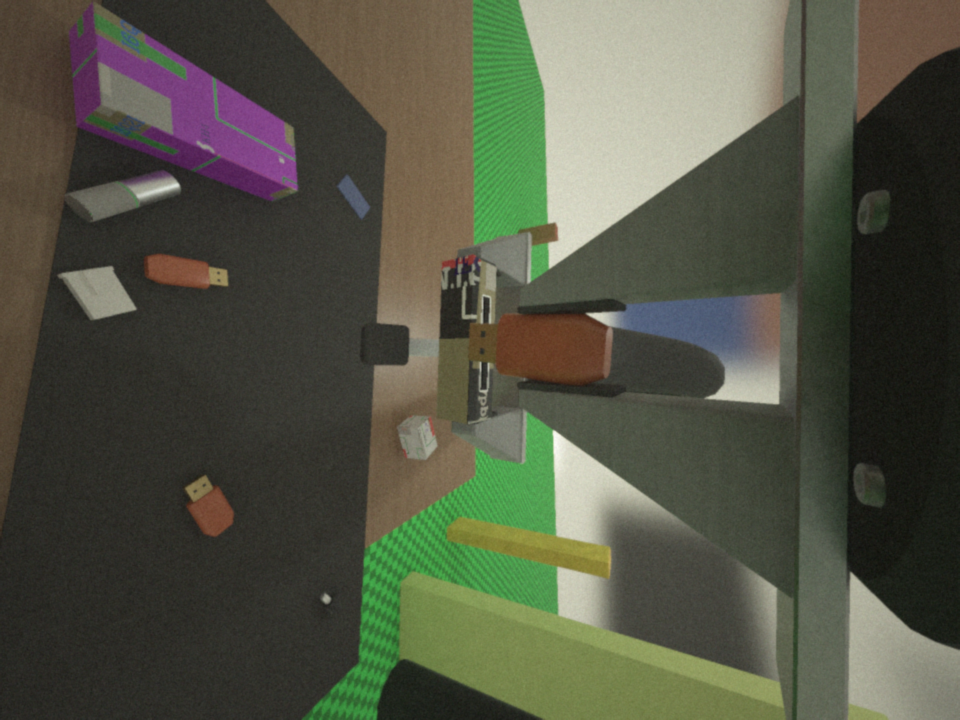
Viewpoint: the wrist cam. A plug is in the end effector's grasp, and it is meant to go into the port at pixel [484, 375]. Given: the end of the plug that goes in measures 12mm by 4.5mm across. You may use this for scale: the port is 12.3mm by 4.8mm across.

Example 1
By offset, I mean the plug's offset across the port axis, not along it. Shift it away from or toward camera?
Away

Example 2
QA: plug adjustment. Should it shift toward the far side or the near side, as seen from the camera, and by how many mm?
Far side, 22 mm

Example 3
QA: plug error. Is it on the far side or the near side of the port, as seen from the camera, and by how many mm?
Near side, 22 mm

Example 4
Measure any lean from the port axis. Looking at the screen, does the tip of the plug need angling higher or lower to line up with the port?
Lower

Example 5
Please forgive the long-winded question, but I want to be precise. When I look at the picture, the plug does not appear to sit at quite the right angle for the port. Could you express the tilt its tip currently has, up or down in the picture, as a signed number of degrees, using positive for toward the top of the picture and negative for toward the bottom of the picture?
+4°

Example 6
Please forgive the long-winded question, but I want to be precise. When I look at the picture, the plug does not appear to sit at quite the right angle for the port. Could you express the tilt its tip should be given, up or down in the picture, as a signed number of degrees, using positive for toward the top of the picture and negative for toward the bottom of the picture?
-4°

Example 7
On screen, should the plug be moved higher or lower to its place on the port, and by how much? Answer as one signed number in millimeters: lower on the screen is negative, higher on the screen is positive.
-12 mm

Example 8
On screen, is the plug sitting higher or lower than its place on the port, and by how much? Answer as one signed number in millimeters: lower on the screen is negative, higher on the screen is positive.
+12 mm

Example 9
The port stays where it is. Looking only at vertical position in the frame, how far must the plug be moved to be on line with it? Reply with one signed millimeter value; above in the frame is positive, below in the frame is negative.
-12 mm
